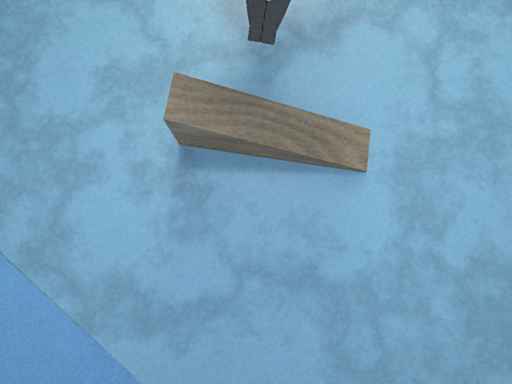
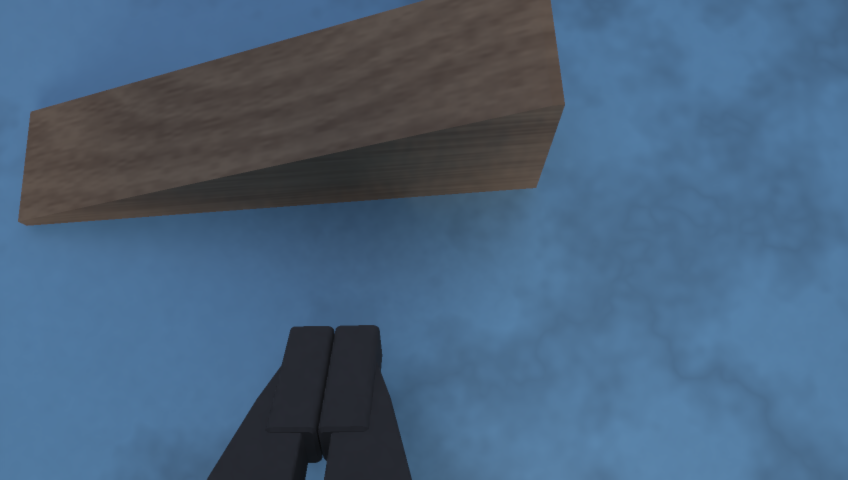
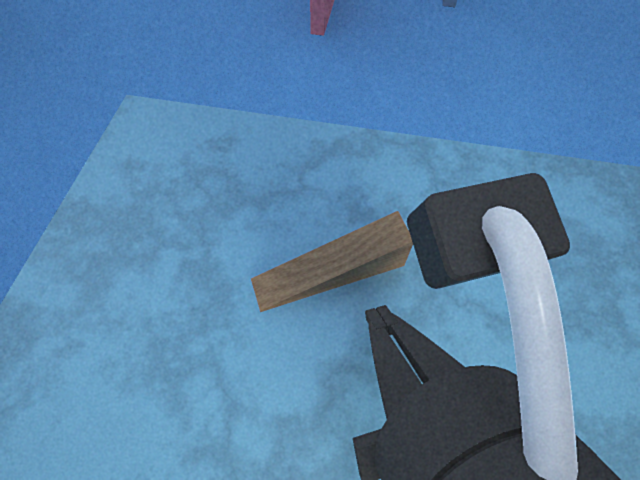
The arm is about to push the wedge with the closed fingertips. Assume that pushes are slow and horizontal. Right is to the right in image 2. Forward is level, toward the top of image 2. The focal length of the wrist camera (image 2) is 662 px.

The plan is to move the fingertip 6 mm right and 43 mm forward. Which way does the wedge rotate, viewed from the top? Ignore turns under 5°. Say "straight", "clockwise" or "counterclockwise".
counterclockwise

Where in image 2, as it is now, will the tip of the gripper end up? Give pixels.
[377, 109]

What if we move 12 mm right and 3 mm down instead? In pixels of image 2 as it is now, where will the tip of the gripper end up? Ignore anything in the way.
[409, 343]

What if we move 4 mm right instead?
[361, 341]

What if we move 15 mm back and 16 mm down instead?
[348, 434]

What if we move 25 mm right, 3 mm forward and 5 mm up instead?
[487, 314]
